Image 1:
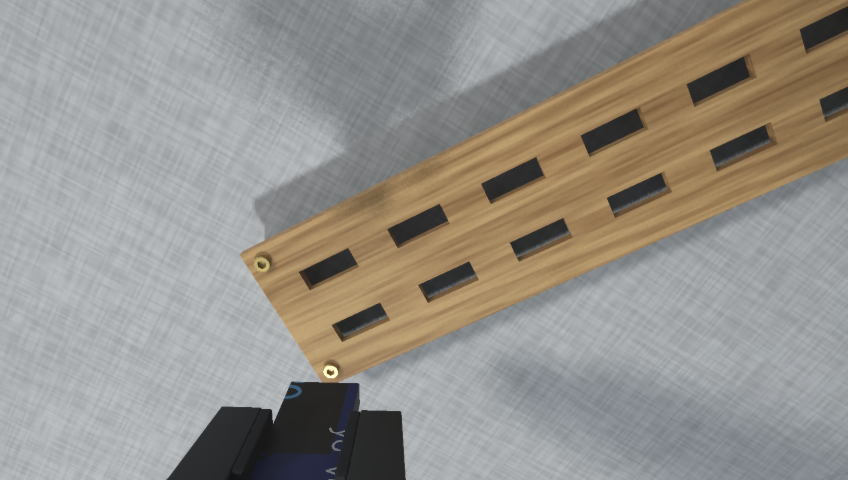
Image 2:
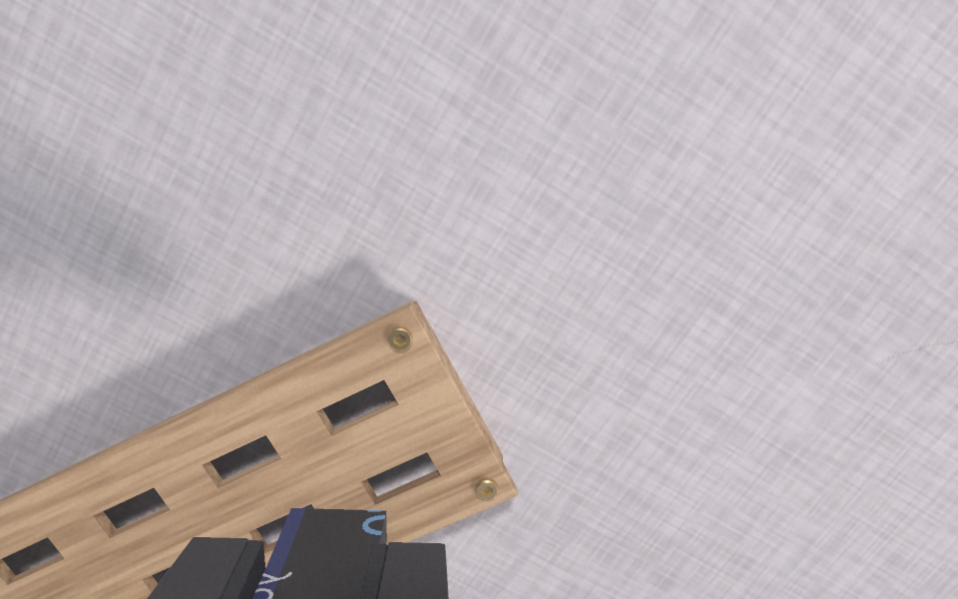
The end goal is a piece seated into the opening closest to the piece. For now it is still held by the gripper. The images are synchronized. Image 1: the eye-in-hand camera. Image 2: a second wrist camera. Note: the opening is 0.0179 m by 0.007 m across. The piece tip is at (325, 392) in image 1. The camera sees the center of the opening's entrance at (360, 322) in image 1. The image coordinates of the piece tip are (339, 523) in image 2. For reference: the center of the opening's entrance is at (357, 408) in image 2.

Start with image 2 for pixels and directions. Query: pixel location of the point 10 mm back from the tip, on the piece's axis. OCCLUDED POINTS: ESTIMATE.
(328, 558)

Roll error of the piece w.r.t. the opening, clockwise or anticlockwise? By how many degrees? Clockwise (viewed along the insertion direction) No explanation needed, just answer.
28.0° clockwise

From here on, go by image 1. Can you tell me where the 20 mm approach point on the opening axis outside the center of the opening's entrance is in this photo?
(352, 354)

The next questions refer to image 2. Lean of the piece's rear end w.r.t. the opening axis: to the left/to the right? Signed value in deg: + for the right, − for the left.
0.0

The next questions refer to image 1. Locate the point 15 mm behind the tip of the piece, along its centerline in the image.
(313, 431)

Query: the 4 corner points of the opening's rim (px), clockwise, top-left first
(331, 324), (379, 302), (390, 320), (342, 342)

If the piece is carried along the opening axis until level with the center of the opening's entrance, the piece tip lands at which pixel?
(349, 316)

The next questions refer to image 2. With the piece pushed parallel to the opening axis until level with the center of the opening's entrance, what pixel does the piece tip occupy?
(373, 416)

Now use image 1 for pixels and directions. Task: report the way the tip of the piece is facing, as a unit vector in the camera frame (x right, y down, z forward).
[0.02, -0.32, 0.95]

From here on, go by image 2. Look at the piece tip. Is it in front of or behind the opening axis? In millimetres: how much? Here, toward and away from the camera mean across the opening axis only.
0.7 mm behind

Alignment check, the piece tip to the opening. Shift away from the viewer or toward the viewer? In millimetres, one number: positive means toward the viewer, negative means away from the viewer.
0.7

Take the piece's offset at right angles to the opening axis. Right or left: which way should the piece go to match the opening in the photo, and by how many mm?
Left, 3.9 mm

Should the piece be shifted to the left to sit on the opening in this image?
Yes

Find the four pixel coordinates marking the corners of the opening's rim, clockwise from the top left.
(316, 411), (384, 379), (399, 404), (331, 436)

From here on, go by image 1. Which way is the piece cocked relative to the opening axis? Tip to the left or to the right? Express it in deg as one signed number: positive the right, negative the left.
0.0
